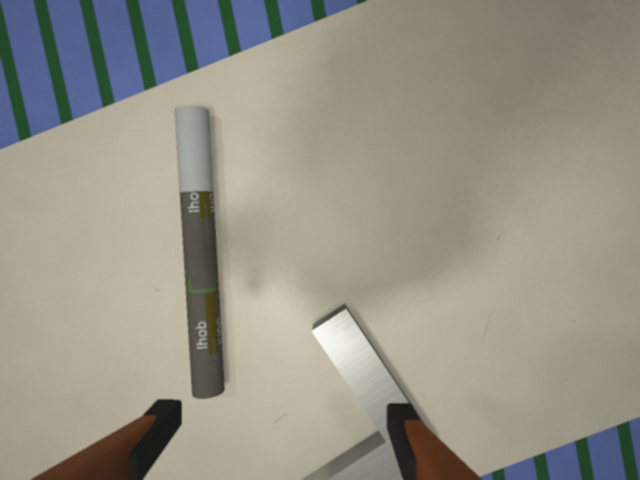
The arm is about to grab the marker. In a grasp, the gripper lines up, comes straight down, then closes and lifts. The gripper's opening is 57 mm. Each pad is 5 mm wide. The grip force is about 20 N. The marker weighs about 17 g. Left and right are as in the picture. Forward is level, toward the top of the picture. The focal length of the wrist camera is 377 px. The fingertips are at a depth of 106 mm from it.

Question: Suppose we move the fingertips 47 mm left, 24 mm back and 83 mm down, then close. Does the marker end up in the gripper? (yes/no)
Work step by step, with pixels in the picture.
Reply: Open fingertips: (152, 377) and (265, 378)
Their height above the table: 8 mm
Way in: clear.
The fingers overlap it by 8 mm from their tips.
Width at the pads: 15 mm
Once gripped, the pads press on it about 5° from head-on.
Weight: about 17 g
Center of mass: (200, 252), 64 mm horizontally from the middle of where it's gripped
The pads can hold that.
Answer: yes

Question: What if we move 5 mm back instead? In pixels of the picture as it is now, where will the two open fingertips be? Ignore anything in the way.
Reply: (183, 429) and (386, 433)

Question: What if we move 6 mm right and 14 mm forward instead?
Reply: (201, 362) and (406, 365)
